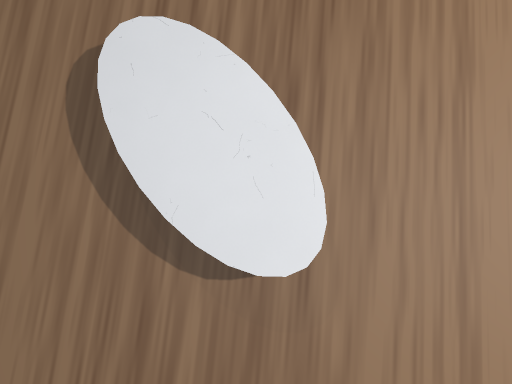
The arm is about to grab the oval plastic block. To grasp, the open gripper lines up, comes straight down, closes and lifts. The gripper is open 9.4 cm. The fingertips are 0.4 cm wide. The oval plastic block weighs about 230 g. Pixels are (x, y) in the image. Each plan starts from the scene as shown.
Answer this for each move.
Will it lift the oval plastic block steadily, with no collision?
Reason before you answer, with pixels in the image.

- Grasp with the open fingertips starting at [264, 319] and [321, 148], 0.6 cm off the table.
Way in: clear.
The fingers overlap it by 2.1 cm from their tips.
They meet a corner or a slope.
That's too steep for friction to hold.
Answer: No.

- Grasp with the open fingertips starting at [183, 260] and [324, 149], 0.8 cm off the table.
Way in: clear.
The fingers overlap it by 2.0 cm from their tips.
Width at the pads: 6.9 cm
Once gripped, the pads press on it about 10° from head-on.
Weight: about 230 g
Center of mass: [211, 146], 3.7 cm horizontally from the middle of where it's gripped
The pads can hold that.
Answer: Yes.
